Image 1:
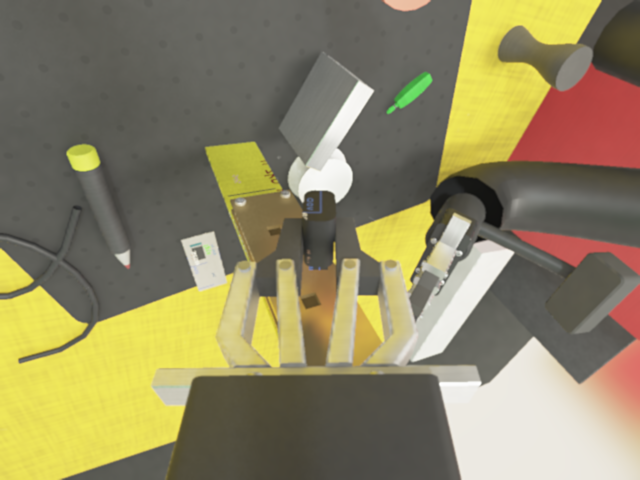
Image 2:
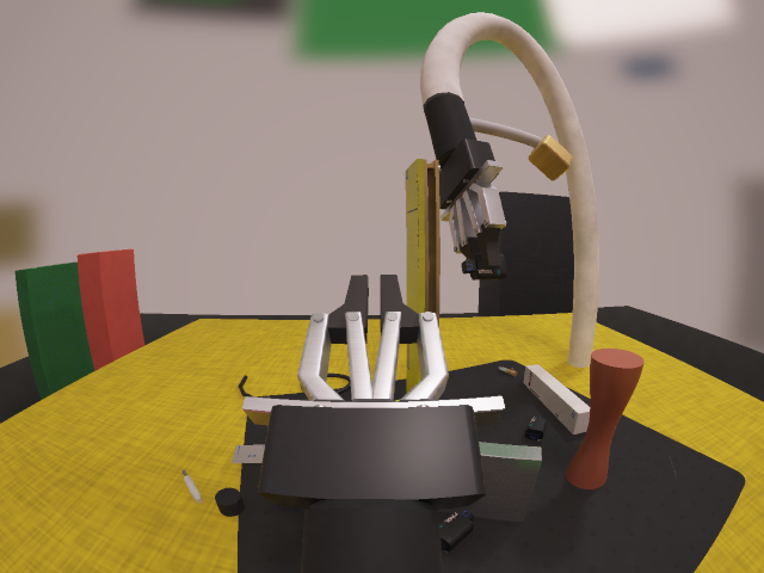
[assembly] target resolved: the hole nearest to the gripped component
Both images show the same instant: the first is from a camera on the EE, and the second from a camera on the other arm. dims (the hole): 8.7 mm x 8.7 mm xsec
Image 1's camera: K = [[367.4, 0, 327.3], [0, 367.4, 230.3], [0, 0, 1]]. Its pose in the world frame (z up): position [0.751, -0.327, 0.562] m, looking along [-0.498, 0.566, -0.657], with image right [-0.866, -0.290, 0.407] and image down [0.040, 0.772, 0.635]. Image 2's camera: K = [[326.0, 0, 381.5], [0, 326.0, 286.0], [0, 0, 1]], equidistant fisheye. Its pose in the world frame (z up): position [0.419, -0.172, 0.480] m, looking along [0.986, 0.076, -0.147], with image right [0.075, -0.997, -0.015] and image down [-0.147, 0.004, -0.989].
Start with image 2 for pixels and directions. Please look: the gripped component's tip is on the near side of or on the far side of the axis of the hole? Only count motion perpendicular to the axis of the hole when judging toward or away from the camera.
Near side

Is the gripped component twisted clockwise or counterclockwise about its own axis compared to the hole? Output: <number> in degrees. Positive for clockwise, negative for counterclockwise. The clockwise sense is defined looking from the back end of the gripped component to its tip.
+24

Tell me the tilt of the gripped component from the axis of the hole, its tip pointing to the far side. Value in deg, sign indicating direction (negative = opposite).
-5

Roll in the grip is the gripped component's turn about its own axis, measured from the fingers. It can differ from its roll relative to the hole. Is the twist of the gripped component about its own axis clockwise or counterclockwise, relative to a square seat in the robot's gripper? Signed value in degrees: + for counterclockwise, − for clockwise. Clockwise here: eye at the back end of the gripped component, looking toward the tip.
0

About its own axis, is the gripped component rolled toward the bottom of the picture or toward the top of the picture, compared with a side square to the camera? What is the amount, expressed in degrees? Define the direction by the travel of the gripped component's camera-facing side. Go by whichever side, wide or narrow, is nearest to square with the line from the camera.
Can't tell exactly from this view: somewhere between 49 degrees up and 1 degree down. A closer look or another angle would help.
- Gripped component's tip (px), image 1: [318, 263]
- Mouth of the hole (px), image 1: [310, 300]
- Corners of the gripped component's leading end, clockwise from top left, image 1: [310, 256], [327, 257], [327, 269], [309, 269]
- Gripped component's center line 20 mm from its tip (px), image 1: [319, 231]
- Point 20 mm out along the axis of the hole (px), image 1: [313, 274]
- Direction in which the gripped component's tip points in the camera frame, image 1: [-0.03, 0.74, 0.67]
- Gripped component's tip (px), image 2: [463, 266]
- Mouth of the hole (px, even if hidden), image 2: [431, 266]
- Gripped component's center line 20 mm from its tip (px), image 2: [486, 266]
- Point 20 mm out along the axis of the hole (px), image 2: [455, 265]
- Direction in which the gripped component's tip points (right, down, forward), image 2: [-0.98, 0.03, -0.21]
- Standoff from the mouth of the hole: 26 mm
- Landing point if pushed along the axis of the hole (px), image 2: [431, 267]
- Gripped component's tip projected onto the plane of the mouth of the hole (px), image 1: [313, 298]

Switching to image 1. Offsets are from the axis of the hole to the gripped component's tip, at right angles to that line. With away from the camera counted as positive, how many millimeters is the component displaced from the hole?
2 mm

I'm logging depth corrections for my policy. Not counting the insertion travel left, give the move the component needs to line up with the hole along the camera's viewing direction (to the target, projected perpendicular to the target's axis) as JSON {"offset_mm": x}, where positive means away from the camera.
{"offset_mm": -2}

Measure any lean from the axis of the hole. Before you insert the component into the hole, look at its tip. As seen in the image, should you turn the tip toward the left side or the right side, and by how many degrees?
The left side, 5 degrees

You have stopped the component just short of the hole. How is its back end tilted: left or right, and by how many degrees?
Left, 5°
